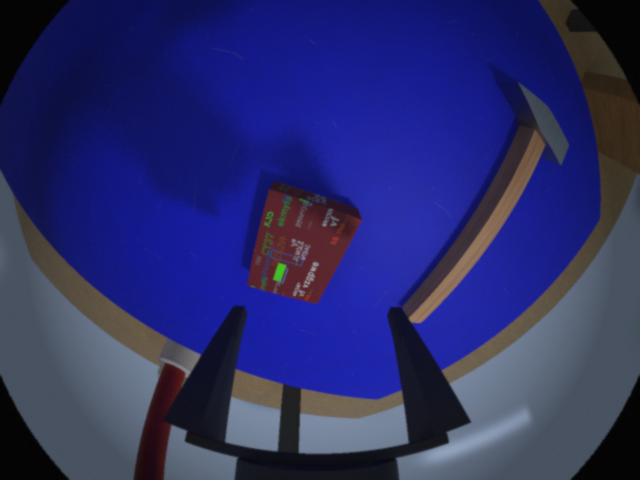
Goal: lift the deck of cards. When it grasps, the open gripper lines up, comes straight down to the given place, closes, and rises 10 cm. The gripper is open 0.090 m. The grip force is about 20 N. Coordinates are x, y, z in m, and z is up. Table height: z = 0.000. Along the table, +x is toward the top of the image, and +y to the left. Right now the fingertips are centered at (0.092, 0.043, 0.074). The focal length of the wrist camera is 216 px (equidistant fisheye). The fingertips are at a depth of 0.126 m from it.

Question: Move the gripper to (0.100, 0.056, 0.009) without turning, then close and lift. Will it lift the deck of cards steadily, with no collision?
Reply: Yes.
